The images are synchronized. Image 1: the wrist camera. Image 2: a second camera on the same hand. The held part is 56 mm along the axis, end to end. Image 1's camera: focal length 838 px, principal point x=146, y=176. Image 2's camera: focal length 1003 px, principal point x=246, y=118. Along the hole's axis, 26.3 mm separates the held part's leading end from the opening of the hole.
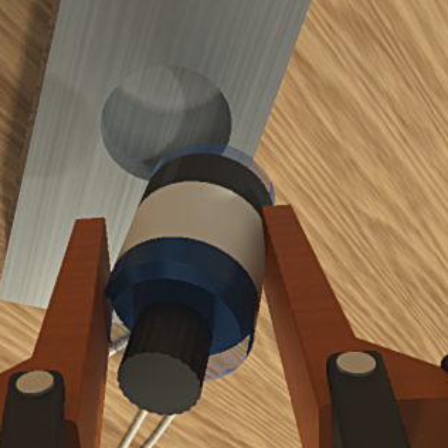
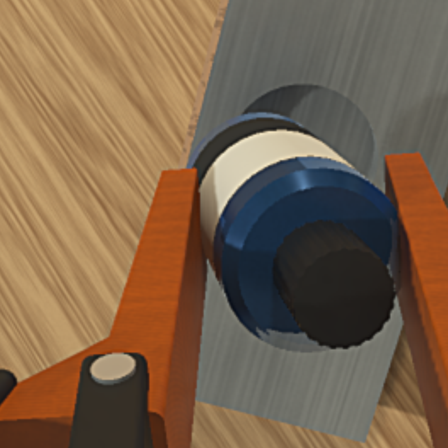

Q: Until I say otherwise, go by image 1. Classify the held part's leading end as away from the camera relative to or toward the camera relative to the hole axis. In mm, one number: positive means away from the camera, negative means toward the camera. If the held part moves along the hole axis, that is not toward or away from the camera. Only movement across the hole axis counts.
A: +3.3
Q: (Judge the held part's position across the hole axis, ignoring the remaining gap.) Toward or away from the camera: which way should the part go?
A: Toward the camera
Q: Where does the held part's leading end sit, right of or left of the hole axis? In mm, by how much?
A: right, 8.8 mm
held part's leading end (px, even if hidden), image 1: x=212, y=193
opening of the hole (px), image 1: x=166, y=126
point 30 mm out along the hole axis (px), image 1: x=169, y=192
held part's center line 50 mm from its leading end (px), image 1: x=165, y=358
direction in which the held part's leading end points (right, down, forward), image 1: [0.21, -0.51, 0.83]
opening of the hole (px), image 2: x=302, y=158
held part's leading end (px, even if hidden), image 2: x=255, y=183
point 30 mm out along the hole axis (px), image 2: x=307, y=203
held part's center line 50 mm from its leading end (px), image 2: x=332, y=282
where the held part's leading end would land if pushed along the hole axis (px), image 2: x=257, y=146
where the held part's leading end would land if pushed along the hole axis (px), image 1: x=204, y=135
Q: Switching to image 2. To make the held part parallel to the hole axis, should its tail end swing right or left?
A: left
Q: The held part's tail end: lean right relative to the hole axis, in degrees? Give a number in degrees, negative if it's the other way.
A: +12
